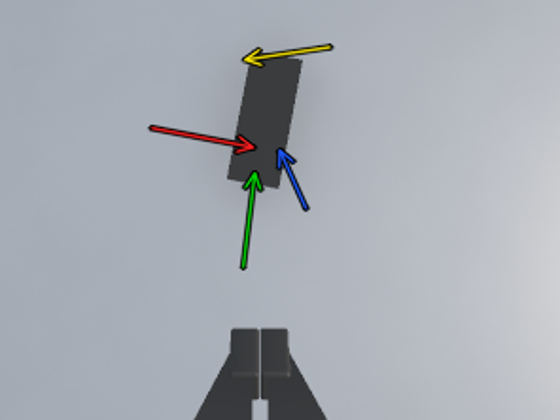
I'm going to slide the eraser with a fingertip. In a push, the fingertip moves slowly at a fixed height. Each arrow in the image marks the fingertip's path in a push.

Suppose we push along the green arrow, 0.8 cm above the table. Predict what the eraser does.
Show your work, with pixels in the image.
The push goes from (243, 267) to (254, 173).
In the image, it goes mostly up.
The center of mass is at (264, 120).
The push's line passes through the center of mass.
Pushing up, through the center of mass, slides it with almost no turn.
Answer: It slides along with almost no turn.
